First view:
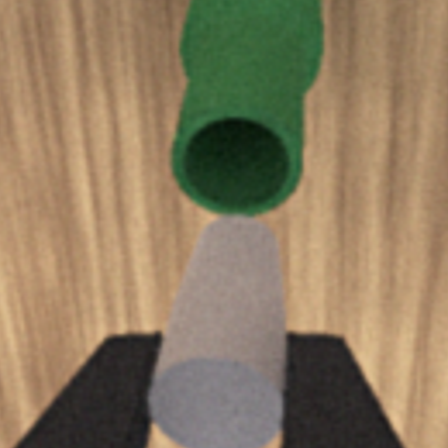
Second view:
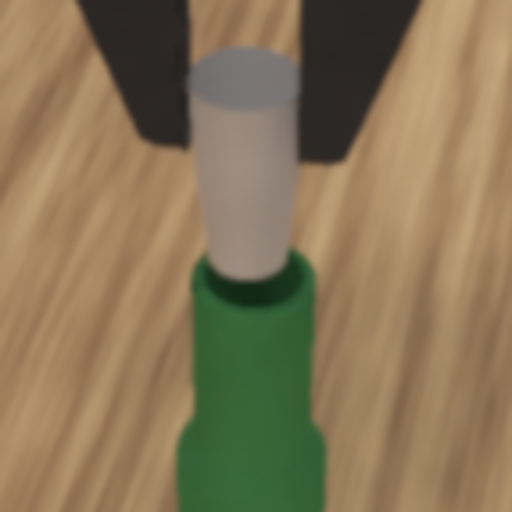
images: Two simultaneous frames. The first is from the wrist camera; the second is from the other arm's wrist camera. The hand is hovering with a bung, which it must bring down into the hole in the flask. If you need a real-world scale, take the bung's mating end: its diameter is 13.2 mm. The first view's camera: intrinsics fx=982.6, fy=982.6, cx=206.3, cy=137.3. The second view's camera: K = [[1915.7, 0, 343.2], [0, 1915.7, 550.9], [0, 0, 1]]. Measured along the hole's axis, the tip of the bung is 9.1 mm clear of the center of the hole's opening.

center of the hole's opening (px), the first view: (236, 164)
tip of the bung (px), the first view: (238, 248)
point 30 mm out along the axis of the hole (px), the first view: (216, 316)
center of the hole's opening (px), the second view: (253, 275)
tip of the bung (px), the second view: (247, 254)
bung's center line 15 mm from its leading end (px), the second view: (246, 160)
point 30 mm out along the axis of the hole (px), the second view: (256, 90)
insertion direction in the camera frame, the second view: [-0.04, 0.68, 0.74]
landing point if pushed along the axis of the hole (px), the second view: (247, 307)
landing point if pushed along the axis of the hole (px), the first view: (242, 207)

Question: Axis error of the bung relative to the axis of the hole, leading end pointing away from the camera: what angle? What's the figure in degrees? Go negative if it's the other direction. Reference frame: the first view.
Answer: 0

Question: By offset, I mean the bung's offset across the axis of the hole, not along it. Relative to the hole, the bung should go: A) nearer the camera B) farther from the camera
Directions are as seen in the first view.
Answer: A
